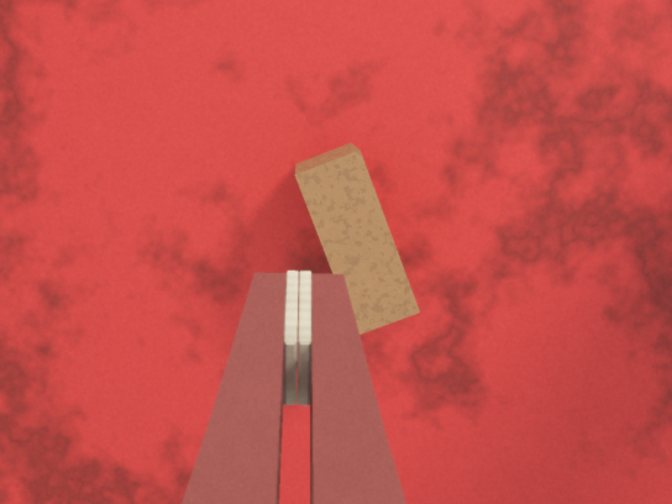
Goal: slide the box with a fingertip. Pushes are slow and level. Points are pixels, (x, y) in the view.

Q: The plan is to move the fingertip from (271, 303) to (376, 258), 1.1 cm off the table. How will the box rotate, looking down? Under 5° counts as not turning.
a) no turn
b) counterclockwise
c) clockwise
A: b
